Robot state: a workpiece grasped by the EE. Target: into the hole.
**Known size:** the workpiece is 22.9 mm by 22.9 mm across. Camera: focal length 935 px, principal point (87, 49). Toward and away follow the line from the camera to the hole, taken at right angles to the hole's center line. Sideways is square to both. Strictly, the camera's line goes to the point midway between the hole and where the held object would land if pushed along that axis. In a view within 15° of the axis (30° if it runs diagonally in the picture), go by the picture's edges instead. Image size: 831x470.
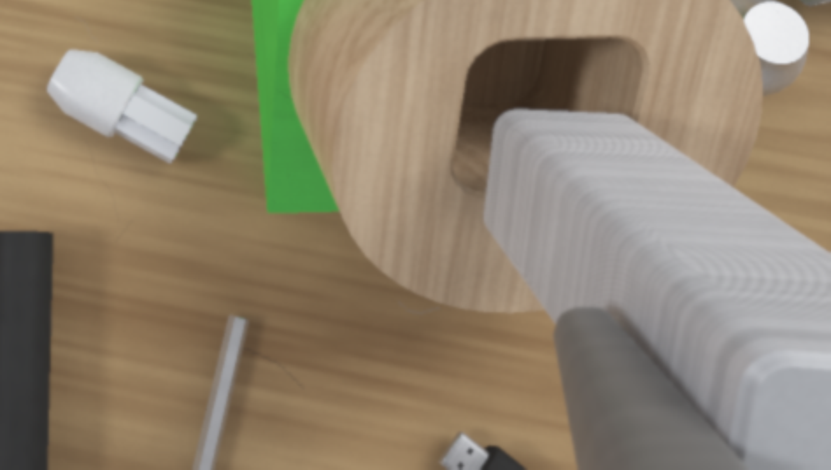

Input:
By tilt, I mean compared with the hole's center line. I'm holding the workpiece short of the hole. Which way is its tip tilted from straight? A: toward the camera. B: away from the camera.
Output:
B

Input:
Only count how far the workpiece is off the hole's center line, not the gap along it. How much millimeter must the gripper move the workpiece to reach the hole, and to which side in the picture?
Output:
4.9 mm to the right

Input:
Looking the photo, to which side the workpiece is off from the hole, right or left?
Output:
Left

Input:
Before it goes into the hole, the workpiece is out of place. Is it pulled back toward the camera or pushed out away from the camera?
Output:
Pushed out

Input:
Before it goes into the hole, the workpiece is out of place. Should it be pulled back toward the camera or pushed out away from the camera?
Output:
Pulled back

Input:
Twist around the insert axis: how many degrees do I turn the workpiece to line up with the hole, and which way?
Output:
1.8°, counterclockwise

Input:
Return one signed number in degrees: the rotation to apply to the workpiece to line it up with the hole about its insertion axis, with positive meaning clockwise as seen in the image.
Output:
-1.8

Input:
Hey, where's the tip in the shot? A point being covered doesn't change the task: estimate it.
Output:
(556, 174)

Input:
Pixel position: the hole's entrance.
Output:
(547, 119)

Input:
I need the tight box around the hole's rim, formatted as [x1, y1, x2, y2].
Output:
[449, 37, 653, 195]

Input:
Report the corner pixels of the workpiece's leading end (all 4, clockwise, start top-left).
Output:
(499, 112), (630, 118), (613, 235), (486, 227)

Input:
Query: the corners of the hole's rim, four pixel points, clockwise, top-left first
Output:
(472, 43), (653, 37), (617, 191), (449, 195)

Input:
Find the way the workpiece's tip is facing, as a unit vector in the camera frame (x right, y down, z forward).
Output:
[0.12, -0.22, 0.97]

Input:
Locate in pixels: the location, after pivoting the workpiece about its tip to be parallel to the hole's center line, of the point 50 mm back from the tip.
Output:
(744, 390)

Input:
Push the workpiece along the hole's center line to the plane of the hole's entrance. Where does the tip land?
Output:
(543, 159)

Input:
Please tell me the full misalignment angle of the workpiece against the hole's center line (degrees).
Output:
13.1 degrees
